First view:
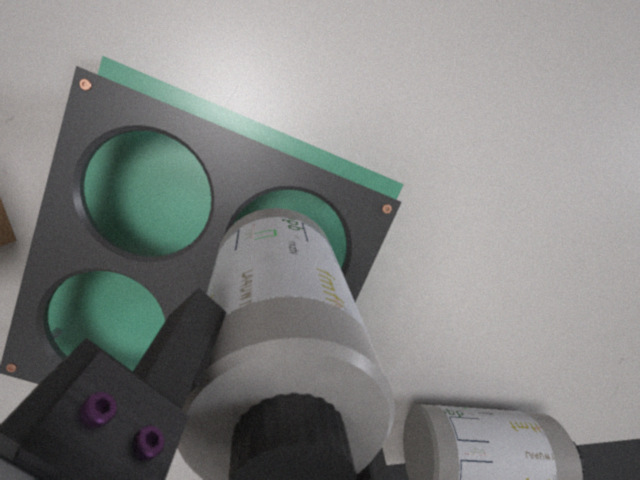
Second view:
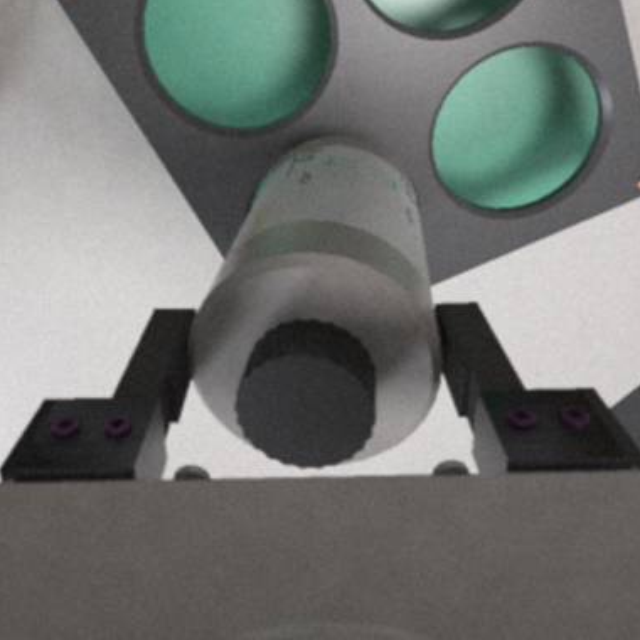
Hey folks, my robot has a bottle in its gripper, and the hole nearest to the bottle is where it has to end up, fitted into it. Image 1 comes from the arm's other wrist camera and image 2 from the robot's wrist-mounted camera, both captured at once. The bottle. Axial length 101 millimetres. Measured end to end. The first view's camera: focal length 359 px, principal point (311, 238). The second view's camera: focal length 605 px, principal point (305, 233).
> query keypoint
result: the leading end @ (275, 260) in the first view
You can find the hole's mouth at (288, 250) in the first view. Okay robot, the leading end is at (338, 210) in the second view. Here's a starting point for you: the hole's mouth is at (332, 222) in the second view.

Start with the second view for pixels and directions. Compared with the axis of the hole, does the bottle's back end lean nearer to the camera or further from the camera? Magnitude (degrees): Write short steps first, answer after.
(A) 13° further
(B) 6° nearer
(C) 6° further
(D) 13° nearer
Leading end at (338, 210)
50 mm back along its center line: (326, 280)
If it were straight, that would be at (358, 292)
The difference has a component of 16.1 px nearer to the camera
At about 3.28 px/mm, that's 16.1 / 3.28 = 4.9 mm
Its back end leans asin(4.9 / 50) = 6° that way, so its leading end points further from the camera
=> B

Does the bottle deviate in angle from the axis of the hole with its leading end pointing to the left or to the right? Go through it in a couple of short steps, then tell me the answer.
Leading end at (338, 210)
50 mm back along its center line: (326, 280)
If it were straight, that would be at (358, 292)
The difference has a component of 28.0 px to the left
At about 3.89 px/mm, that's 28.0 / 3.89 = 7.2 mm
Its back end leans asin(7.2 / 50) = 8° that way, so its leading end points to the right
=> Right

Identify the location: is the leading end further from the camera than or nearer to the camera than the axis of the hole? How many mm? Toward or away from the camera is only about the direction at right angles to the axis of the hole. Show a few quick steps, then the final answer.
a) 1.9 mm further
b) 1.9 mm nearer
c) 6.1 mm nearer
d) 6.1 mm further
The second view: leading end at (338, 210), hole at (332, 222)
The first view: leading end at (275, 260), hole at (288, 250)
Let g be the gap along the axis, d the offset away from the second view's camera, and s the offset to the right in the second view
s ≈ 2.8 mm
In the second view it looks -3.5 mm out along the axis: 0.45 g + 0.89 d - 0.01 s = -3.5
In the first view it looks 4.3 mm out along the axis: 0.27 g - 0.78 d - 0.57 s = 4.3
Solving: g = 4.3 mm, d = -6.1 mm
=> c
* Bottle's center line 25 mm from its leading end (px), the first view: (277, 288)
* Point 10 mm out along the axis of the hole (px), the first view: (288, 256)
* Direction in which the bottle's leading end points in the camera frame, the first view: [-0.13, -0.39, 0.91]
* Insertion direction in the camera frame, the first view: [-0.07, -0.24, 0.97]
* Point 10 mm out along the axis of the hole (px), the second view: (335, 235)
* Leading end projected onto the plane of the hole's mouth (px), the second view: (337, 204)
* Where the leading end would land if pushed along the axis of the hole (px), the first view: (275, 257)

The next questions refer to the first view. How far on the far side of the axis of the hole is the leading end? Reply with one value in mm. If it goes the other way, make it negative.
3.6
